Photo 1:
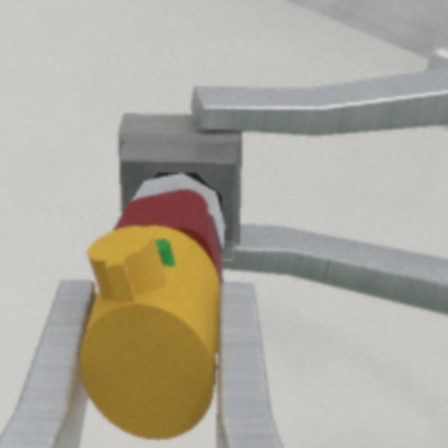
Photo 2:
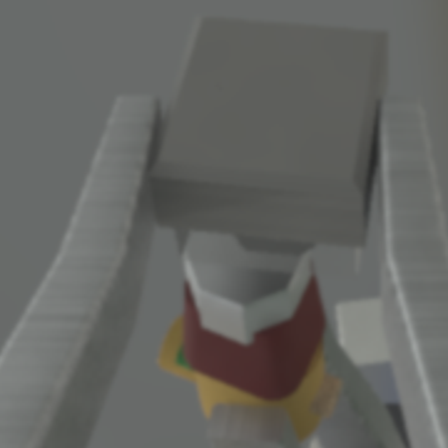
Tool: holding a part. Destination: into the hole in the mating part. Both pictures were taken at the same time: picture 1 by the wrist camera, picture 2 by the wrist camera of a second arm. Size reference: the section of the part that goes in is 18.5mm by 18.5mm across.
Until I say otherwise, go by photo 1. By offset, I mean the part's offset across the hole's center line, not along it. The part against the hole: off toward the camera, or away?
toward the camera
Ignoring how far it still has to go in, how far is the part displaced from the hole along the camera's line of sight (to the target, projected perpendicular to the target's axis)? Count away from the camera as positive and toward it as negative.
-7.0 mm
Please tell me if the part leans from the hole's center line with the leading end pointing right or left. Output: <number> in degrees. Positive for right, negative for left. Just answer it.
+2
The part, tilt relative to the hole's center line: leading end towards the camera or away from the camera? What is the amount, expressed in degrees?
away, 2°
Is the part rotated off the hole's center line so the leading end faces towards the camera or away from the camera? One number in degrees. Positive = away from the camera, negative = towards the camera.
+2
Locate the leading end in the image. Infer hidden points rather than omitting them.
[175, 216]
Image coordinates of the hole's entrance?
[178, 212]
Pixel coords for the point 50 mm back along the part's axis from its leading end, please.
[149, 361]
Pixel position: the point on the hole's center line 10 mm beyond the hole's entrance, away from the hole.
[175, 234]
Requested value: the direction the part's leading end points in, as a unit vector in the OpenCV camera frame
[0.02, -0.40, 0.92]
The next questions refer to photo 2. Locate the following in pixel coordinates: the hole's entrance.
[284, 196]
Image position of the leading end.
[245, 249]
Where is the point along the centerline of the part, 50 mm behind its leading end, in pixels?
[261, 387]
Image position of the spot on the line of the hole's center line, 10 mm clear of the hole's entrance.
[288, 234]
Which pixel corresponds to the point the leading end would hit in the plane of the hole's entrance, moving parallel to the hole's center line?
[236, 193]
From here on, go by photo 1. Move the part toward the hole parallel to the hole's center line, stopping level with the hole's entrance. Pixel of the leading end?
[179, 183]
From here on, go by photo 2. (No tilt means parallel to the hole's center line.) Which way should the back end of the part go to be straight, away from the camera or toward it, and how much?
Toward the camera, 2 degrees.
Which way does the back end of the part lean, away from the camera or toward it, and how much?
Away from the camera, 2 degrees.
